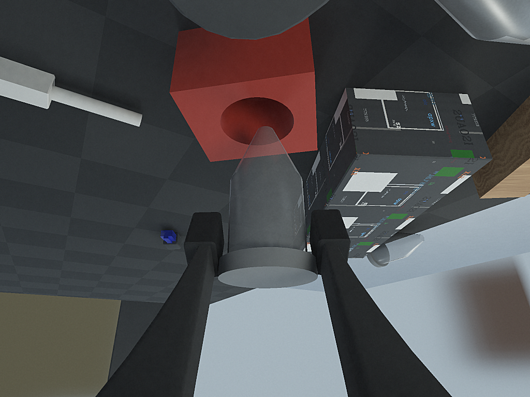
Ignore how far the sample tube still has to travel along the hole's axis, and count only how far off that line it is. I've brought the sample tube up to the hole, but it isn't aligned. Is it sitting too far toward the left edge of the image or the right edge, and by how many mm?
The right edge, 3.3 mm
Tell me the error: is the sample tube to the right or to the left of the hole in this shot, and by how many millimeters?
To the right, 3.3 millimeters
